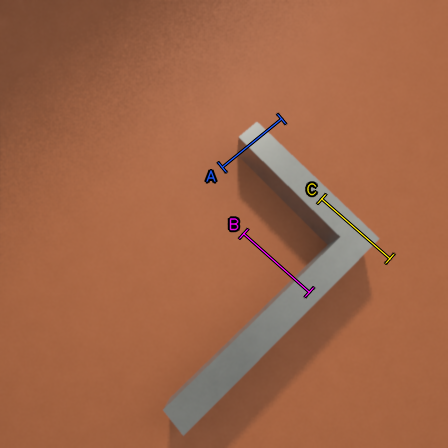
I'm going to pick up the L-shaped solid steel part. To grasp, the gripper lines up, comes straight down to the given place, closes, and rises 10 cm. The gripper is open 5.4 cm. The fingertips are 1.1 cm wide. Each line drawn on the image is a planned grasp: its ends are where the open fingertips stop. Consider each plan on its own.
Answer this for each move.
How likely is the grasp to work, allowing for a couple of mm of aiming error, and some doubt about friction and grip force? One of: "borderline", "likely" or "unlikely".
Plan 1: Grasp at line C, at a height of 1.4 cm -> unlikely
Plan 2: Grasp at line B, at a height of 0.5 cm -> unlikely
